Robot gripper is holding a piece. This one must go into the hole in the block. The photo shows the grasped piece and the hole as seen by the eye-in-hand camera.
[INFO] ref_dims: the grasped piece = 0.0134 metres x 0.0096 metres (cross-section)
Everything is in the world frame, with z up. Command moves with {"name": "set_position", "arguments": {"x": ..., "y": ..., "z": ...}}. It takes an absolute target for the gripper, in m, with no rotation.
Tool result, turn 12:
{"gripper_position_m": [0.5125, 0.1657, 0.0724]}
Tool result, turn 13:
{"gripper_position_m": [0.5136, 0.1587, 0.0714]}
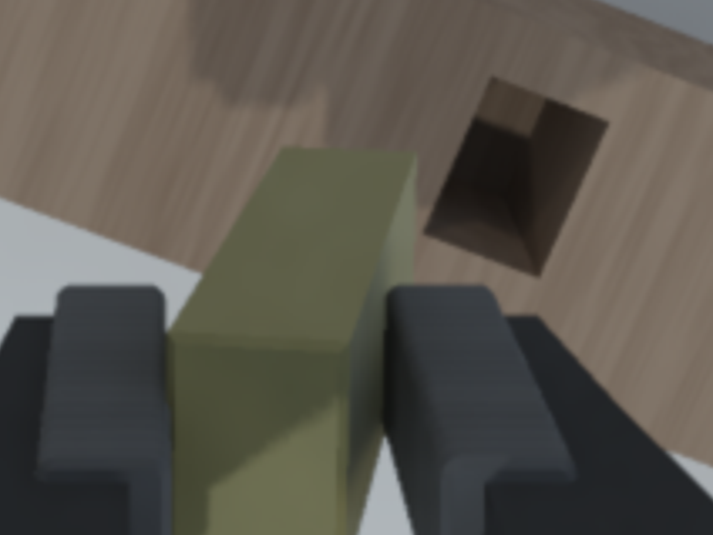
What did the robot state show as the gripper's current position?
[0.5136, 0.1587, 0.0714]
